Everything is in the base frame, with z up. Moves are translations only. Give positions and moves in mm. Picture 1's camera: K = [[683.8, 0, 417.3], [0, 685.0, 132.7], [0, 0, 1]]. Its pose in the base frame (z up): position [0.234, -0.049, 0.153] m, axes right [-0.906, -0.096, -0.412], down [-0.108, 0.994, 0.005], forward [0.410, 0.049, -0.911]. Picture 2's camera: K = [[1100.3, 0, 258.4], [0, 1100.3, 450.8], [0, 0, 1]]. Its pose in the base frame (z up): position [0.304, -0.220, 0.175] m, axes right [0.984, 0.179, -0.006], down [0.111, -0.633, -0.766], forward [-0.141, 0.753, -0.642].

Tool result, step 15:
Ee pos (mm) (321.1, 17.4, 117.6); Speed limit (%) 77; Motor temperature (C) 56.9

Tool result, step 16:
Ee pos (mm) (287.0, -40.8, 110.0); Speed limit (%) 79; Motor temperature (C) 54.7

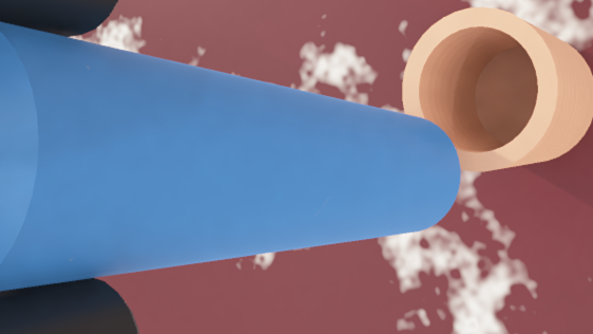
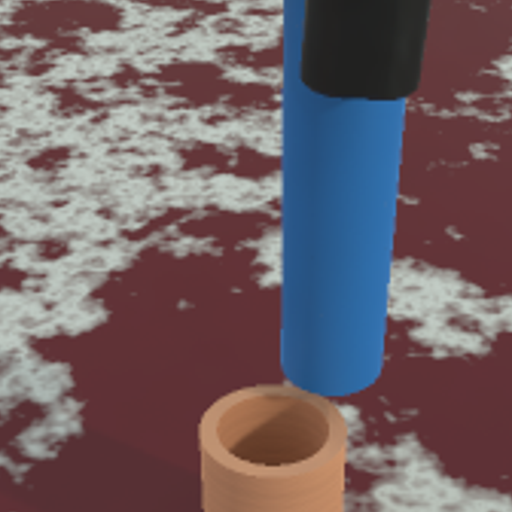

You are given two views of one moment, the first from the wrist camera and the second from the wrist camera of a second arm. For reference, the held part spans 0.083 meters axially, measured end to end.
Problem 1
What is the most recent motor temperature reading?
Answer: 54.7 C
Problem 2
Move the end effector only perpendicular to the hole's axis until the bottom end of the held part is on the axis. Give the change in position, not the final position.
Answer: (-9.3, -16.2, 0.0)
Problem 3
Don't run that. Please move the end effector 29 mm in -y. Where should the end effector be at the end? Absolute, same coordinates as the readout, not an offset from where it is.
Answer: (287.0, -69.8, 110.0)
